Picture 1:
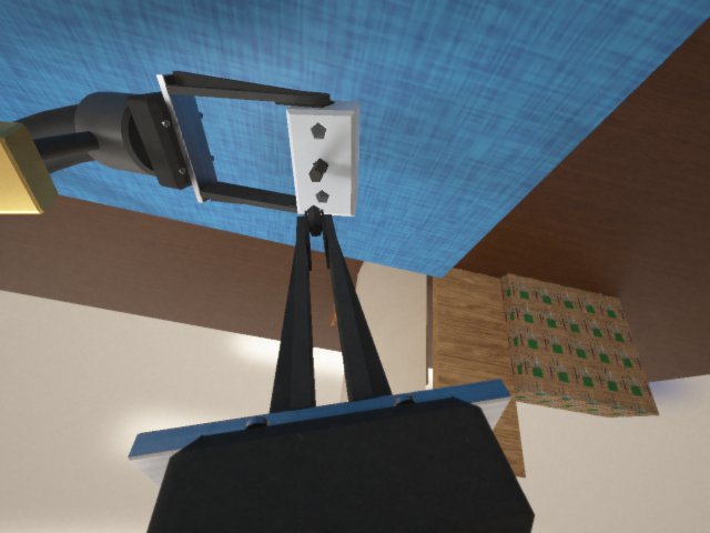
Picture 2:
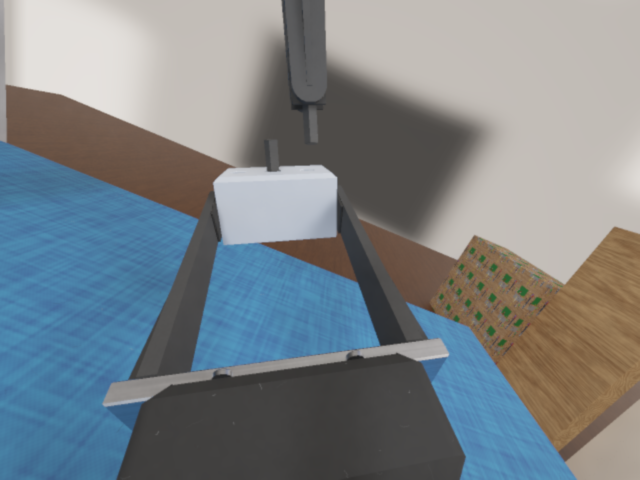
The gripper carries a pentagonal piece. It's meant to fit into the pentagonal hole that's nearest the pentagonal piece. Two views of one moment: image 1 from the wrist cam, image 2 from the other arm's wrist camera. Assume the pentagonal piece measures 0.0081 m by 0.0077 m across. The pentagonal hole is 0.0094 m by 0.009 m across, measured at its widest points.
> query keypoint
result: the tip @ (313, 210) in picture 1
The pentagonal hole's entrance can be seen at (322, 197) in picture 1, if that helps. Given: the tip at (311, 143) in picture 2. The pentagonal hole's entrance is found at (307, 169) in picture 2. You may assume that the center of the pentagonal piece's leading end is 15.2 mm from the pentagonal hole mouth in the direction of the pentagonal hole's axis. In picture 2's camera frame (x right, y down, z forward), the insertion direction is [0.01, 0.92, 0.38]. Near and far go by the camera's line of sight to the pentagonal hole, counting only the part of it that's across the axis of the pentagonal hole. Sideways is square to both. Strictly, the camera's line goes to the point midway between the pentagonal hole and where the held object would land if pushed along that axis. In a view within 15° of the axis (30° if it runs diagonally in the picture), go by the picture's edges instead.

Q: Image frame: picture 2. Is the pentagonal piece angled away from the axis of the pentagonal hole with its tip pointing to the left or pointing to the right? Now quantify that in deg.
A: Right, 2°

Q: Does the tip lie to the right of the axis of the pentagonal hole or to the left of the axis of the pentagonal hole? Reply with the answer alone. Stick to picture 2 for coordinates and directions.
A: Right

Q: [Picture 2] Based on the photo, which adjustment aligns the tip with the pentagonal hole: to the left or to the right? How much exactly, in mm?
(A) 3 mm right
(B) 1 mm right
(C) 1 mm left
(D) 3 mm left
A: D
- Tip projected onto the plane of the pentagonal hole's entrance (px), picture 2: (312, 170)
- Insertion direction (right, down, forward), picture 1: [0.09, -0.60, 0.80]
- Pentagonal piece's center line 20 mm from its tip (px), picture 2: (309, 107)
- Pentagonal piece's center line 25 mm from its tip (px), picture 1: (315, 229)

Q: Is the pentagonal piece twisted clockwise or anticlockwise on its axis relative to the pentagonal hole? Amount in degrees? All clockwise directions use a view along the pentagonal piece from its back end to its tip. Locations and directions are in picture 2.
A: Anticlockwise, 1°
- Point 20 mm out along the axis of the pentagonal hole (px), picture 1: (316, 210)
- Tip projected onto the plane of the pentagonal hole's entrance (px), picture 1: (318, 200)
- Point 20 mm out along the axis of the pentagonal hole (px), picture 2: (306, 135)

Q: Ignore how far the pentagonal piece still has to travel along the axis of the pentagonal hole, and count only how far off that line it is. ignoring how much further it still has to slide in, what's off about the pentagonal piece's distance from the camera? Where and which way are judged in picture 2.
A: it's too close

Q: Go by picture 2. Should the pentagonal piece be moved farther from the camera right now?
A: Yes
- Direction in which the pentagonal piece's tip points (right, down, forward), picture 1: [-0.15, -0.59, 0.79]

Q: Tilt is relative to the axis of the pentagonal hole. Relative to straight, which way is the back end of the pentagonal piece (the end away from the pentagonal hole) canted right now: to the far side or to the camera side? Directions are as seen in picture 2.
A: Far side

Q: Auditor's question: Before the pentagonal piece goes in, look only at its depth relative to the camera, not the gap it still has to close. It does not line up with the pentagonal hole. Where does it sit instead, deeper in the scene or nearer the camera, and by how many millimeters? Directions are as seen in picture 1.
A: Deeper in the scene, 4 mm
